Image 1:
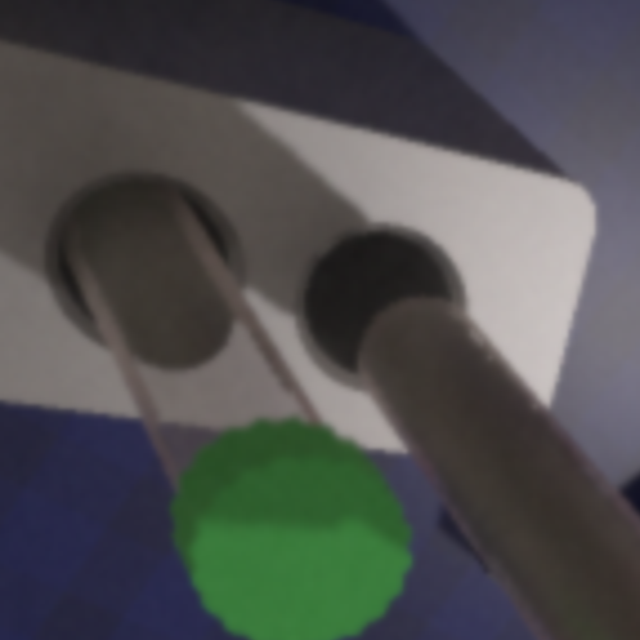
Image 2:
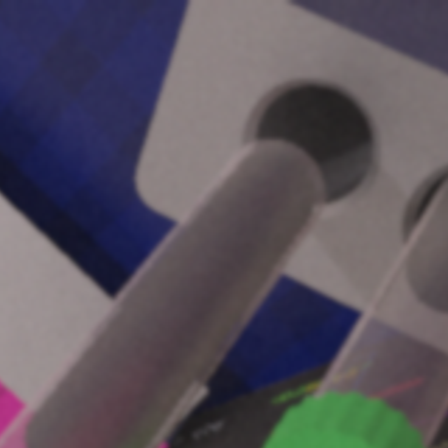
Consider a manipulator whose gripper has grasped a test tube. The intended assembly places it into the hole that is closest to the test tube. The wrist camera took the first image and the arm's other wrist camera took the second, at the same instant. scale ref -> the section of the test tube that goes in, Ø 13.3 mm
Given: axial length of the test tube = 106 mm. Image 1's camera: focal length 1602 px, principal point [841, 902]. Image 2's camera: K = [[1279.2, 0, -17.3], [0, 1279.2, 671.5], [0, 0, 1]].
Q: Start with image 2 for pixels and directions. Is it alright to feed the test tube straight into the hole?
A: Yes. It's lined up and straight, so slide it straight in.
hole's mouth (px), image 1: [382, 311]
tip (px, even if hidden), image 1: [420, 356]
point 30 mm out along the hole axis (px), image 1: [475, 433]
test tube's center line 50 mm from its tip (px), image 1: [604, 597]
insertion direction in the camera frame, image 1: [-0.47, -0.62, 0.62]
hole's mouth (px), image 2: [309, 151]
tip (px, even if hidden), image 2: [276, 188]
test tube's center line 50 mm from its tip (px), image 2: [109, 407]
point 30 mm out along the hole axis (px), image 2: [225, 261]
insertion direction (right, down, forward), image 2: [0.48, -0.66, 0.58]
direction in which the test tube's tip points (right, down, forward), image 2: [0.48, -0.67, 0.57]
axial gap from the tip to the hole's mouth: 11.5 mm
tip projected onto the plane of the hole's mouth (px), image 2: [306, 149]
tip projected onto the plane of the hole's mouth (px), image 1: [386, 312]
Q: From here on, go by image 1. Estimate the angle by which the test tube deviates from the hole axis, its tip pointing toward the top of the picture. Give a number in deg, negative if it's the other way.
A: 0
